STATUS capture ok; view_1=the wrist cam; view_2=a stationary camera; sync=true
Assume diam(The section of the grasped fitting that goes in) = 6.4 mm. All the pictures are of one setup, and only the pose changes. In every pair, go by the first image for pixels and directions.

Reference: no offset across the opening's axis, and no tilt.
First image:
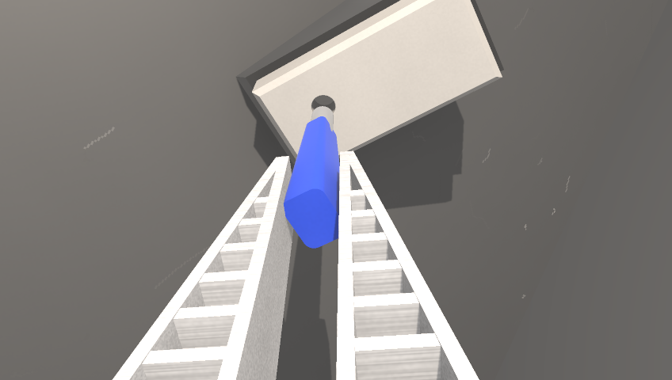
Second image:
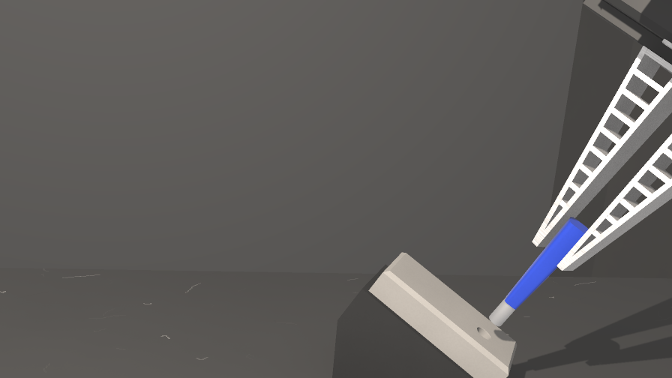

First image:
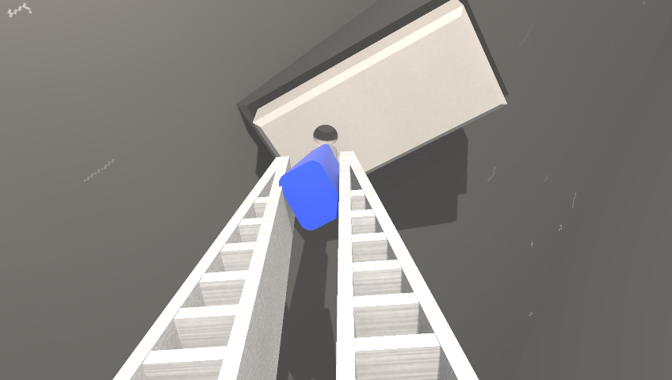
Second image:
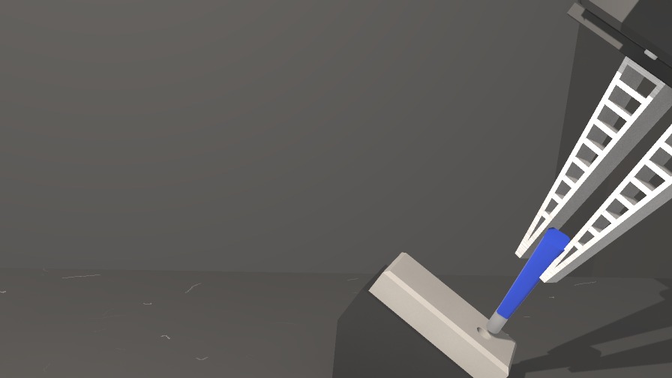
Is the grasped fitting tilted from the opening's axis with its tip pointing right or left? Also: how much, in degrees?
right, 3°
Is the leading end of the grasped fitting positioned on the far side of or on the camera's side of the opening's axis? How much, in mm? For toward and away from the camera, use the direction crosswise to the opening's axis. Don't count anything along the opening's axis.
far side, 5 mm
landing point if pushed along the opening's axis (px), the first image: [327, 150]

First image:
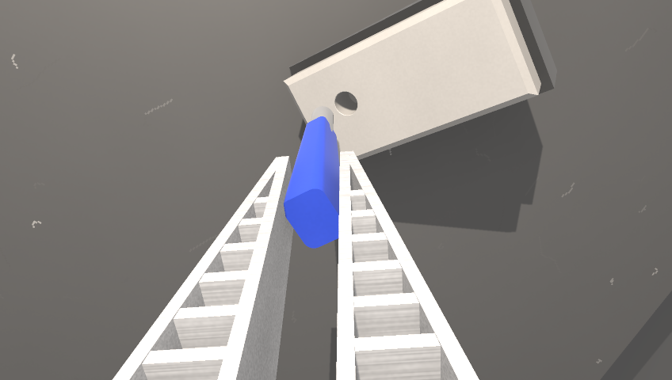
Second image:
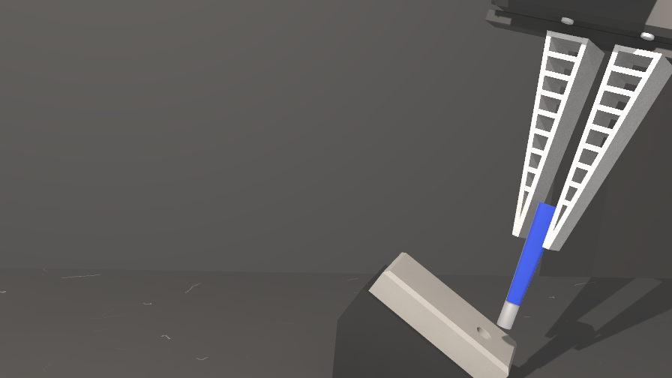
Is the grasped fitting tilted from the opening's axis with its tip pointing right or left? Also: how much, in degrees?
left, 22°
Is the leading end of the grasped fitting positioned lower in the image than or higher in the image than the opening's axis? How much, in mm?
lower, 2 mm
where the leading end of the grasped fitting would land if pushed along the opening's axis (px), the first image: [333, 107]

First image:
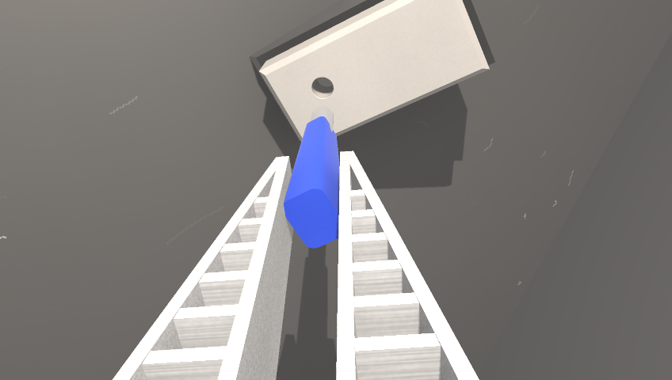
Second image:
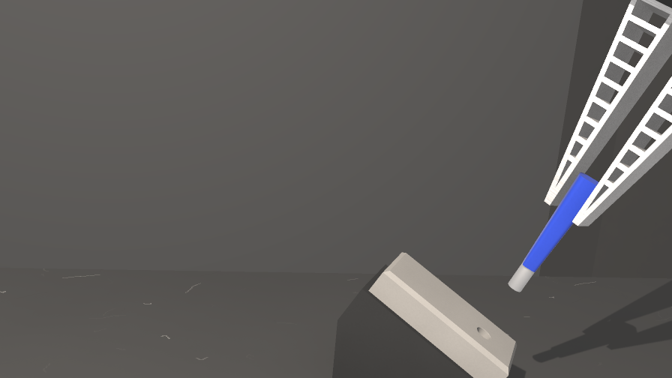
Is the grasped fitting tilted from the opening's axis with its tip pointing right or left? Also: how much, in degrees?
left, 5°
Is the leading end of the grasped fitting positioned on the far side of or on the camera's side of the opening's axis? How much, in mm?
camera's side, 2 mm
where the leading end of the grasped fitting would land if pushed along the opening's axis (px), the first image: [332, 86]
